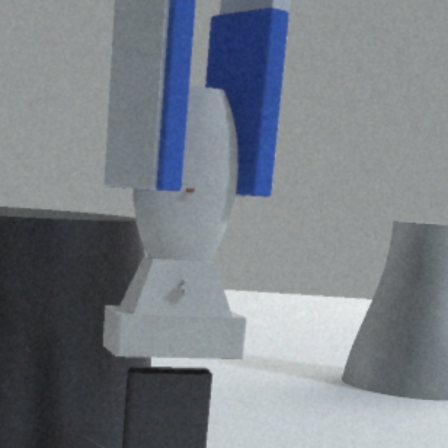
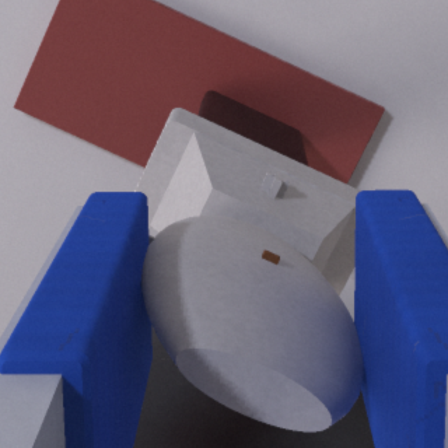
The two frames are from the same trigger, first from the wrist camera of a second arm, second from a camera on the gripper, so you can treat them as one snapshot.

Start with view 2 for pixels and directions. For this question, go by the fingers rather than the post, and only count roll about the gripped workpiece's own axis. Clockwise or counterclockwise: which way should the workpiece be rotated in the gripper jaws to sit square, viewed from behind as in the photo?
Counterclockwise
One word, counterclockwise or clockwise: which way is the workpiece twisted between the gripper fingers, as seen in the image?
clockwise
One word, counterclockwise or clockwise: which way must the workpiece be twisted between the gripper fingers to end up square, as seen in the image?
counterclockwise
